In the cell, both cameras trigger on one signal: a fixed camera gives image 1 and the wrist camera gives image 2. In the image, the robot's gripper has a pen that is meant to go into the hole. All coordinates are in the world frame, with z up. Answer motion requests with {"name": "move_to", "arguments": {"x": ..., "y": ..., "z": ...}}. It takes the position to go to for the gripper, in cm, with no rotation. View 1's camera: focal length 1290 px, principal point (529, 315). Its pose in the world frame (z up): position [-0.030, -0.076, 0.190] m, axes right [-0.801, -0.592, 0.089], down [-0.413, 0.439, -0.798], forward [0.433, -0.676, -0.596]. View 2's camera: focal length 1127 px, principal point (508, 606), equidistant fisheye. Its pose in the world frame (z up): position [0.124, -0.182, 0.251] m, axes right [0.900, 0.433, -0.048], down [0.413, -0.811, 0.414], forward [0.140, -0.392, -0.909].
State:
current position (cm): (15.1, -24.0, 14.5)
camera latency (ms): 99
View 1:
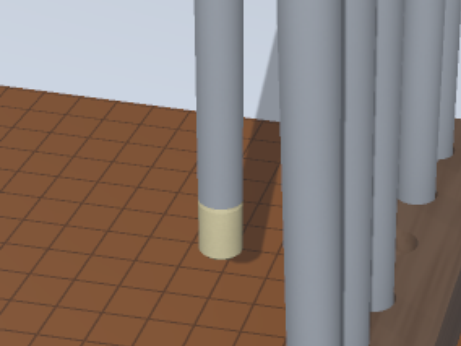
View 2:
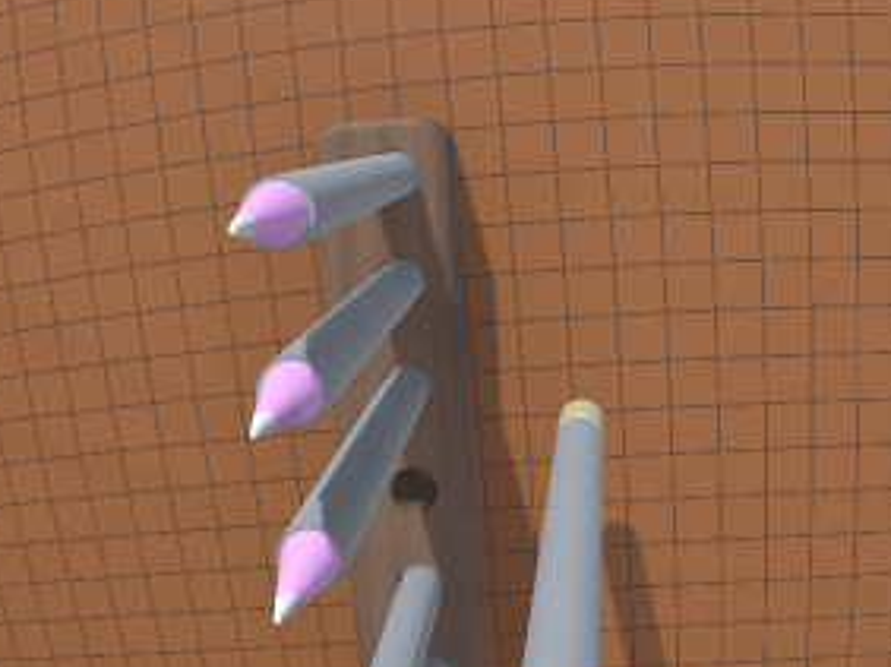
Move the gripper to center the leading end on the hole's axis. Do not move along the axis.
{"name": "move_to", "arguments": {"x": 12.6, "y": -27.0, "z": 14.5}}
